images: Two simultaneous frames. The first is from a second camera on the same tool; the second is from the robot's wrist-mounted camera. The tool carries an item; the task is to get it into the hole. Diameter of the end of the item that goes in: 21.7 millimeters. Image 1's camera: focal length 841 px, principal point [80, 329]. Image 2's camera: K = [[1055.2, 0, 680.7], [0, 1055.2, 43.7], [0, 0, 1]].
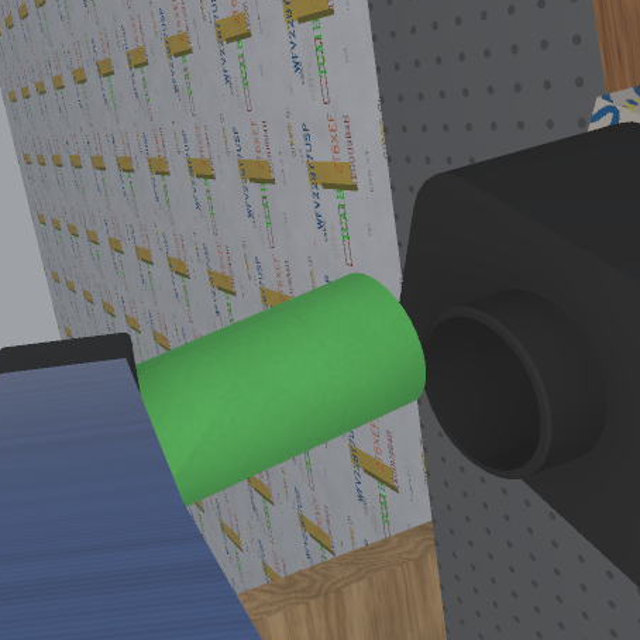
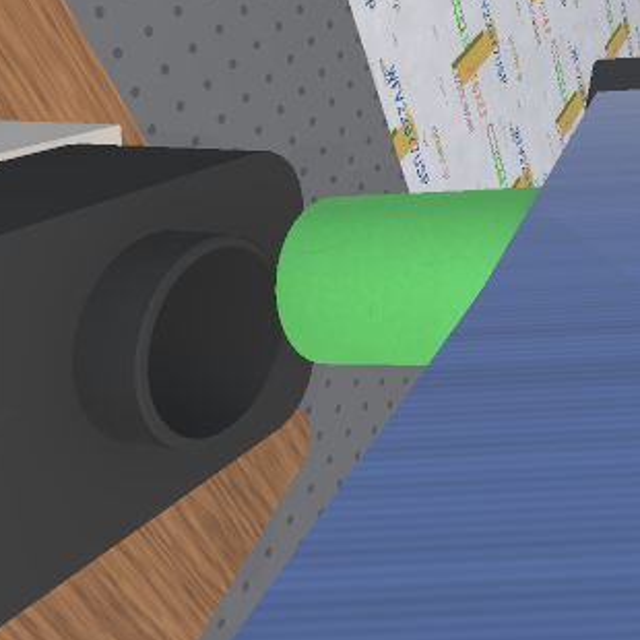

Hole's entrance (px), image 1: [477, 393]
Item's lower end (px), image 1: [378, 338]
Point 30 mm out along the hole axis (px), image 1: [283, 461]
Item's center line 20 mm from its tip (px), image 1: [264, 388]
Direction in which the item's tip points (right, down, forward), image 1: [0.91, -0.37, 0.17]
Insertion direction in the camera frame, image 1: [0.94, -0.28, 0.21]
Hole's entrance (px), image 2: [219, 340]
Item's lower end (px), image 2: [333, 278]
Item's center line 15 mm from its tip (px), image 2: [429, 277]
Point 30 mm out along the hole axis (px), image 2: [445, 364]
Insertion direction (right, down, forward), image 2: [-0.96, 0.00, 0.30]
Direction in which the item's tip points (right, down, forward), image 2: [-0.94, 0.09, 0.34]
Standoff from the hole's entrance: 3 mm
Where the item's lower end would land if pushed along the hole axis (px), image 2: [312, 277]
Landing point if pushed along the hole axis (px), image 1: [395, 332]
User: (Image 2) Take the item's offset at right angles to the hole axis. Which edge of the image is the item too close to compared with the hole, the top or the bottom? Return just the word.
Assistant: top
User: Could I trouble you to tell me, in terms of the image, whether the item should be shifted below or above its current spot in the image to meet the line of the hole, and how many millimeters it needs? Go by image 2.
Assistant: Below, 9 mm
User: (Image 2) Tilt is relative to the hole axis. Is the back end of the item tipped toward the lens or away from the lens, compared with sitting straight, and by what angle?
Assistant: Toward the lens, 4°
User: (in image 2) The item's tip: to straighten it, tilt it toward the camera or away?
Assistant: Toward, by 4°.
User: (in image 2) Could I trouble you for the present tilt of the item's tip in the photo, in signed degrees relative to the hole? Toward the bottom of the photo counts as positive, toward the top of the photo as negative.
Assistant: +4°
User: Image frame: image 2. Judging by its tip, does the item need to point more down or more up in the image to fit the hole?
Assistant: up
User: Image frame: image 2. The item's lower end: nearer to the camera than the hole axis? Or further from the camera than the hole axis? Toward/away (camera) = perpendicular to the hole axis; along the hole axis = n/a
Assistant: Further
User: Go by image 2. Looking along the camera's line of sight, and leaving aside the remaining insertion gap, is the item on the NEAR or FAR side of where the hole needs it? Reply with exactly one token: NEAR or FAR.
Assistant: FAR
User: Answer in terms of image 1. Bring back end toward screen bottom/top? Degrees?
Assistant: Toward screen top, 5°
